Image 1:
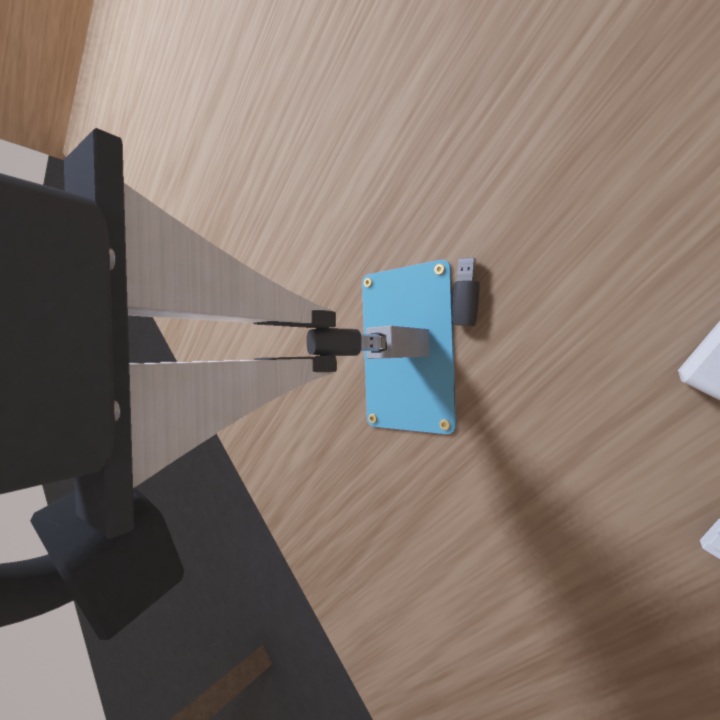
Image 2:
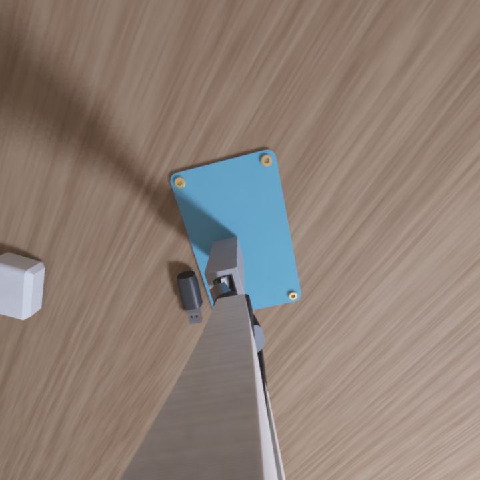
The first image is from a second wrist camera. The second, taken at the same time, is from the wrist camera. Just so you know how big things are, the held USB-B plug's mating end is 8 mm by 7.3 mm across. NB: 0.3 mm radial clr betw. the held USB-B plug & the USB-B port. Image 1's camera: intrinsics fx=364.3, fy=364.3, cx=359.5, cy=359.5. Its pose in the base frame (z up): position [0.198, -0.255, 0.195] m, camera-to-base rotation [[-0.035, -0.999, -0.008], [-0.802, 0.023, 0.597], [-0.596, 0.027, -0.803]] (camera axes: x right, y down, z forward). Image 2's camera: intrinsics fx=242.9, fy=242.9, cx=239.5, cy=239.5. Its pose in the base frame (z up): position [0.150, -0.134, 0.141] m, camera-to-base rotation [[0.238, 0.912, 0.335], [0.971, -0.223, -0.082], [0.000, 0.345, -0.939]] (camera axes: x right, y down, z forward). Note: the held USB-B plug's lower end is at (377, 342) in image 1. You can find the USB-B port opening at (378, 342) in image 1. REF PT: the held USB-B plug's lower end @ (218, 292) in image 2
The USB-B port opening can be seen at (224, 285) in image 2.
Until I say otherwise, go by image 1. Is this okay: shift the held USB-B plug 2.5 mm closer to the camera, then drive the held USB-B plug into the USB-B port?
Not yet. That move goes the wrong way. Tilt the held USB-B plug's rear end 22° closer to the camera, pivoting on its tip. Shift the held USB-B plug 2.5 mm farther from the camera. Then push it straight in.
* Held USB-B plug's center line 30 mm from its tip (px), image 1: (320, 342)
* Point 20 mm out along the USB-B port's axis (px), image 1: (354, 342)
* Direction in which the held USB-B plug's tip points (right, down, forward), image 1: [0.85, -0.02, 0.52]
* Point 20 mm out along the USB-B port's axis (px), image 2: (221, 312)
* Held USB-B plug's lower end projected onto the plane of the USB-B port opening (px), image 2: (219, 286)
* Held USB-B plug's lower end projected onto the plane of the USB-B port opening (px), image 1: (382, 342)
